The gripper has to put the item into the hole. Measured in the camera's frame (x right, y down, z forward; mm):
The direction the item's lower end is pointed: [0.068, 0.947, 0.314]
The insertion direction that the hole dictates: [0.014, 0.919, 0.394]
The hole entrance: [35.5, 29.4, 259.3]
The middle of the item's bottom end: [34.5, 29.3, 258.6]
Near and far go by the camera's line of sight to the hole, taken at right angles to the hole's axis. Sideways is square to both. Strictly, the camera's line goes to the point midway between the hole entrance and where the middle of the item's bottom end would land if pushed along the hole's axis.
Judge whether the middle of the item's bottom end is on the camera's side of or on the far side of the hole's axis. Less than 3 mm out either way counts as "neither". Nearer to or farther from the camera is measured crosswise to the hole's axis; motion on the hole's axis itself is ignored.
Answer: neither

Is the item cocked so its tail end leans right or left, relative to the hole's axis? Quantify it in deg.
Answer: left, 4 degrees

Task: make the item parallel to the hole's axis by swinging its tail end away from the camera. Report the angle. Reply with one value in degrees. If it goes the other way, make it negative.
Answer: -4

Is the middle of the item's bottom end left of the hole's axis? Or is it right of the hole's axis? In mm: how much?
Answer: left, 1 mm
